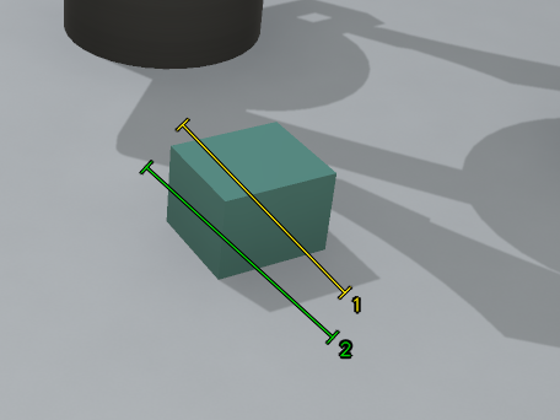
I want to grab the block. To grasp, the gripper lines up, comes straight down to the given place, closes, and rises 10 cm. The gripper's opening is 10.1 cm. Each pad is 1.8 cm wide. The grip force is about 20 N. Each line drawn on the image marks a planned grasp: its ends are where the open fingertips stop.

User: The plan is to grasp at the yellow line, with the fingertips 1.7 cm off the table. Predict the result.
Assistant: It's held firmly, and lifts cleanly.
